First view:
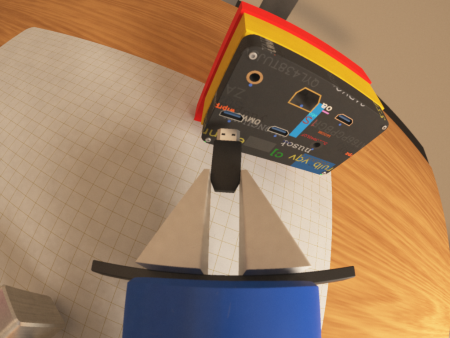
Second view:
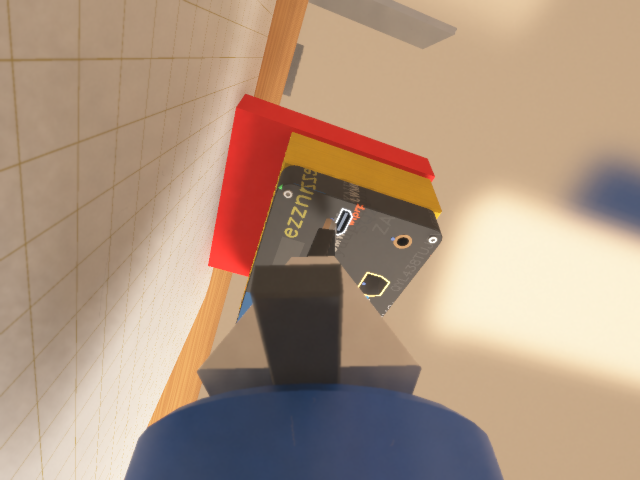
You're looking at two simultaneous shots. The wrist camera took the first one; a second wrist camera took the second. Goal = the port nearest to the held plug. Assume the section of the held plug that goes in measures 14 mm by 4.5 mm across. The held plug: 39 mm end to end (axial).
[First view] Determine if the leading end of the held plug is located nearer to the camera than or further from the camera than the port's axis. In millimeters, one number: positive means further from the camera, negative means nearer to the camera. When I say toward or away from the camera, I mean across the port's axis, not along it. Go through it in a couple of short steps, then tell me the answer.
The first view: tip at (228, 130), port at (232, 115)
The second view: tip at (331, 231), port at (342, 222)
Let g be the gap along the axis, d the offset away from the first view's camera, and s the offset to the right in the first view
s ≈ -1.7 mm
In the first view it looks 9.4 mm out along the axis: 0.7 g + 0.72 d + 0.01 s = 9.4
In the second view it looks -4.8 mm across the axis (right is positive): -1.0 d - 0.01 s = -4.8
Solving: g = 8.5 mm, d = 4.8 mm
Answer: 4.8
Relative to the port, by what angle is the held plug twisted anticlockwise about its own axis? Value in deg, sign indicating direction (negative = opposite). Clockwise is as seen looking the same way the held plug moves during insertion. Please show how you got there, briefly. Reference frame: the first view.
Across its tip, its midline runs from (217, 129) to (240, 131)
Matched to the port, that would run from (218, 127) to (239, 133)
So it's rolled about 20° anticlockwise
Answer: 20
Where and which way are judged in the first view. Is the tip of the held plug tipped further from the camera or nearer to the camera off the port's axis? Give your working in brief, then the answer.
Tip at (228, 130)
30 mm back along its center line: (225, 176)
If it were straight, that would be at (226, 171)
The difference has a component of 5.3 px further from the camera
At about 0.91 px/mm, that's 5.3 / 0.91 = 5.8 mm
Its tail end leans asin(5.8 / 30) = 11° that way, so its tip points nearer to the camera
Answer: nearer
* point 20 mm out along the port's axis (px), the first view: (231, 139)
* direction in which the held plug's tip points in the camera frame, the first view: [0.07, -0.94, 0.34]
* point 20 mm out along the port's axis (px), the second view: (342, 251)
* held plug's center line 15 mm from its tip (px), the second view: (323, 252)
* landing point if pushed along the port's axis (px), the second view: (332, 219)
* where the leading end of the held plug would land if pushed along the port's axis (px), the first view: (229, 120)
